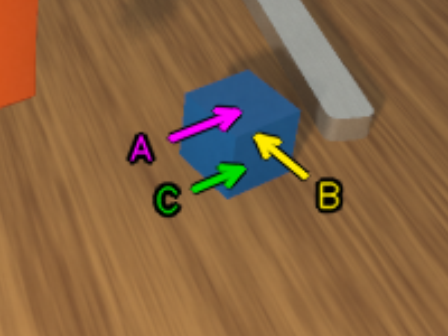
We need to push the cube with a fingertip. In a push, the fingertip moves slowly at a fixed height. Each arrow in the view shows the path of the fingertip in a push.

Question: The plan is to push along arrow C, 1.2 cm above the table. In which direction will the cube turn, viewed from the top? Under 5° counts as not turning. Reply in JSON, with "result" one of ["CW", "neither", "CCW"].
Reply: {"result": "CCW"}
